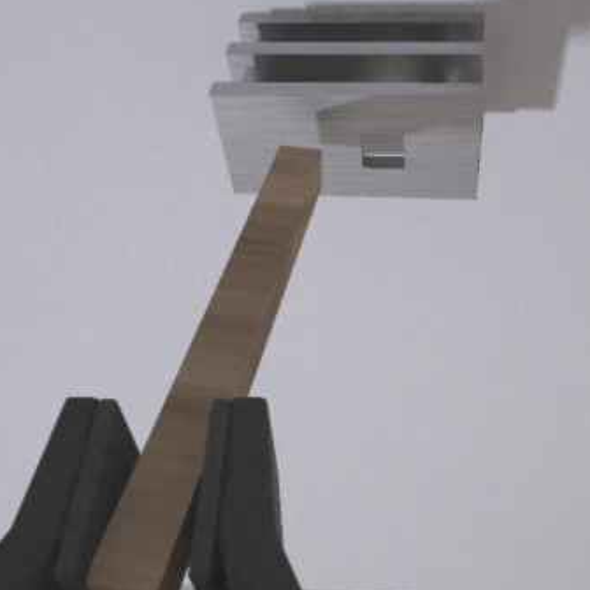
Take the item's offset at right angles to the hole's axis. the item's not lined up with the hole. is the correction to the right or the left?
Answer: to the right
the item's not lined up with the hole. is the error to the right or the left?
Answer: to the left
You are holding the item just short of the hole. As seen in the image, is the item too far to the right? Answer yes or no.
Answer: No
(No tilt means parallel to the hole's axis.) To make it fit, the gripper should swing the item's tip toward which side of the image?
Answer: Left
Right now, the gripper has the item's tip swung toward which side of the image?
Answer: Right
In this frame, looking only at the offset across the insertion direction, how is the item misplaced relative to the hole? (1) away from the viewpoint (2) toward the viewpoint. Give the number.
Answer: 2
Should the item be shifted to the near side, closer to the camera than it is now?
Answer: No
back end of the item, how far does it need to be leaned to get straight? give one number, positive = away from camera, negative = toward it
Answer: +5°
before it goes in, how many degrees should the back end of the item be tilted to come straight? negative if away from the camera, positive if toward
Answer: -5°
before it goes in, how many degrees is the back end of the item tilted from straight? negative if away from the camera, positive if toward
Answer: +5°
